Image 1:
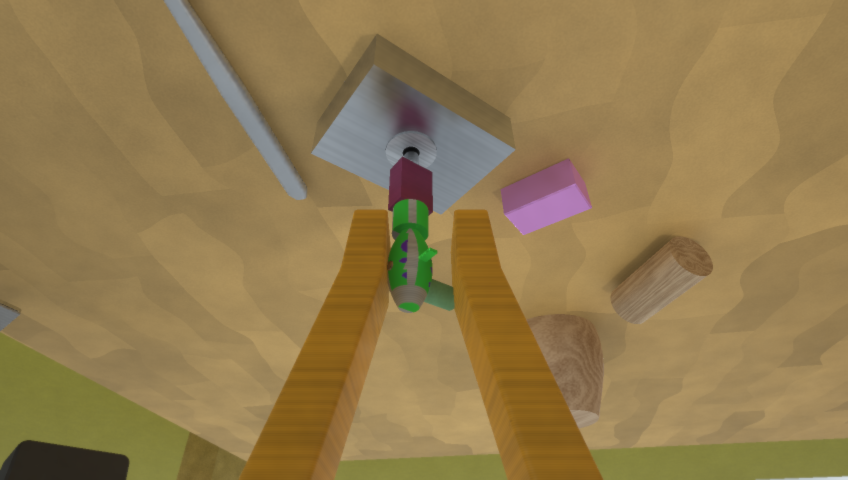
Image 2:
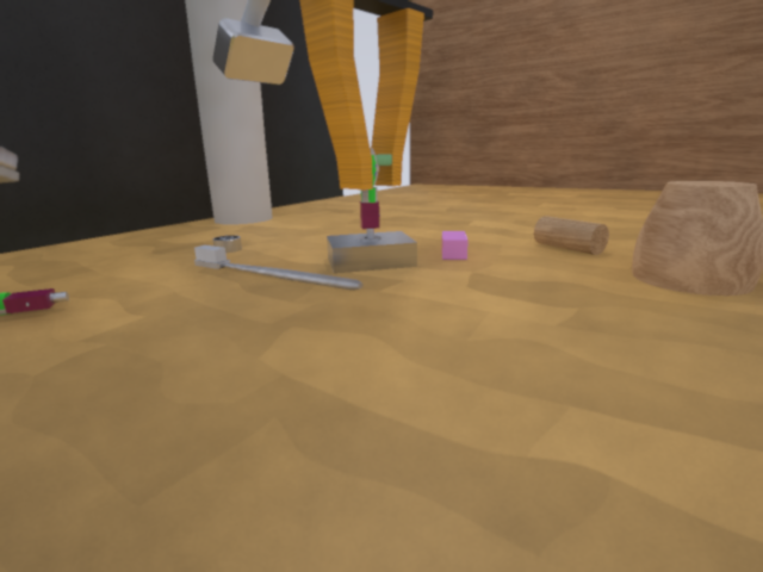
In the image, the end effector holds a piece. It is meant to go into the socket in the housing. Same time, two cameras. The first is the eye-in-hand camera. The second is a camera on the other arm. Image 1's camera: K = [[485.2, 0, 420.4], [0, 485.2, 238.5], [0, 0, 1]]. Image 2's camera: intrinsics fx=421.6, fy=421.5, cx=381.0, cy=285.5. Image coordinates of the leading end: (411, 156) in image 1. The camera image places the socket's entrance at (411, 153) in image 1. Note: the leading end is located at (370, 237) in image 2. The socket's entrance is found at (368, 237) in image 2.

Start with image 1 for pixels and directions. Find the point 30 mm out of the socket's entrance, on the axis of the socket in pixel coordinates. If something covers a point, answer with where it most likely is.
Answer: (410, 219)
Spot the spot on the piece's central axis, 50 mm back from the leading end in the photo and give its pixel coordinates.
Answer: (409, 277)
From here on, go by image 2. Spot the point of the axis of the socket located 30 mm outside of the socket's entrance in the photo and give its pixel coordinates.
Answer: (367, 194)
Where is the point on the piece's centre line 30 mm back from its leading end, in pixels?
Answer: (369, 194)
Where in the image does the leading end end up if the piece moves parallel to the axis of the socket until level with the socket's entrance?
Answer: (370, 237)
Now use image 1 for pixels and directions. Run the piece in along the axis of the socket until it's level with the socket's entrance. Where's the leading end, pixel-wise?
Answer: (411, 156)
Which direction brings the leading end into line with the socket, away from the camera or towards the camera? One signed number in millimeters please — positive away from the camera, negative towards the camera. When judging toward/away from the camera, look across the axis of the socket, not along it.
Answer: -1.5
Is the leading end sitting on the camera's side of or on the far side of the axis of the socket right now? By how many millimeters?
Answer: Far side, 1.5 mm
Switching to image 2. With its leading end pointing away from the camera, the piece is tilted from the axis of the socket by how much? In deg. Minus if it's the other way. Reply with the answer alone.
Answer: 0
